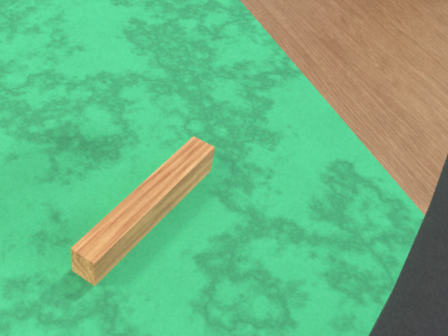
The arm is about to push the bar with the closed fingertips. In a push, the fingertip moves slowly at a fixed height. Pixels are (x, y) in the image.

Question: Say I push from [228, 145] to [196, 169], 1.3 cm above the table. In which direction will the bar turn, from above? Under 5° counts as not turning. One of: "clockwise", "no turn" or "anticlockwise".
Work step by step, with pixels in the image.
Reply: In the image, it goes mostly left.
The center of mass is at [147, 205].
The push's line passes through the center of mass.
Pushing left, through the center of mass, slides it with almost no turn.
Answer: no turn
